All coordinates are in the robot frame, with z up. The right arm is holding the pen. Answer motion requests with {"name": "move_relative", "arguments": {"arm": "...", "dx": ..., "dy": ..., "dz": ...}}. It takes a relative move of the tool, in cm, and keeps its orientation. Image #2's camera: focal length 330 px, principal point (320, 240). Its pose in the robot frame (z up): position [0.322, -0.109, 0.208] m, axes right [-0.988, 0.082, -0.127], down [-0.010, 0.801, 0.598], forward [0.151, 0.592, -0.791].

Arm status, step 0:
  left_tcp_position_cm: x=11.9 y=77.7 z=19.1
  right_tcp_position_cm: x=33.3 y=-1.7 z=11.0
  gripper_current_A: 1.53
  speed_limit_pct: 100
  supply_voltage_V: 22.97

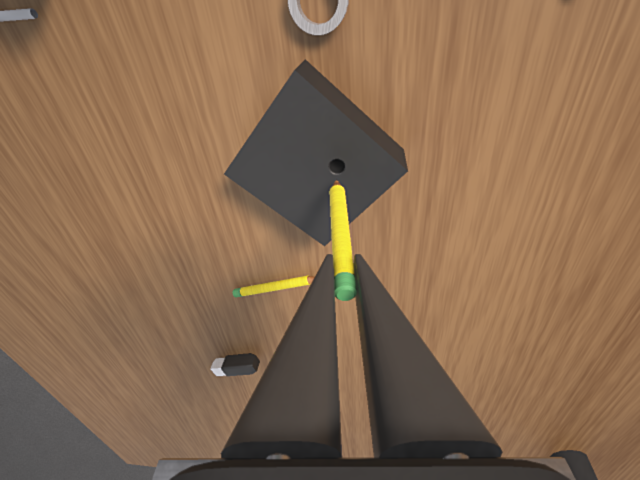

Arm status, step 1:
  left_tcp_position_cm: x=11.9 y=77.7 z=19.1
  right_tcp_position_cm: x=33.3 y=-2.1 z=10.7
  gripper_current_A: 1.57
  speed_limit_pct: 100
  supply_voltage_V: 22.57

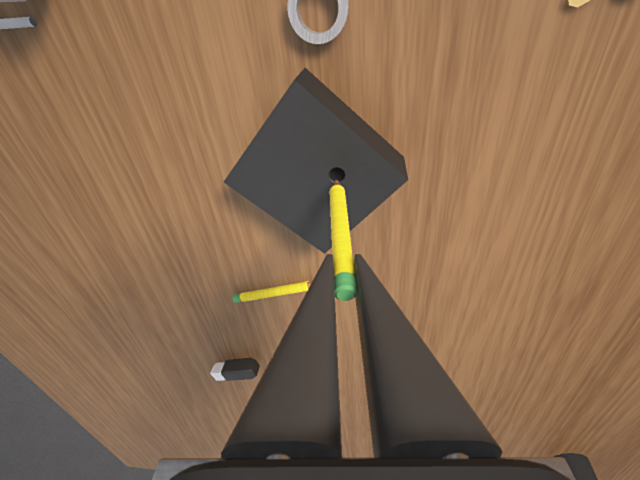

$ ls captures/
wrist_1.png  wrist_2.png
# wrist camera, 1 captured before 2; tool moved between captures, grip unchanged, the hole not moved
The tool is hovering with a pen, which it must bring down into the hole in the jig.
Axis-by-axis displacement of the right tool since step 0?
x=0.0 y=-0.4 z=-0.3
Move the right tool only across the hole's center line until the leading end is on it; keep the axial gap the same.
{"name": "move_relative", "arguments": {"arm": "right", "dx": -0.1, "dy": -0.3, "dz": 0.0}}
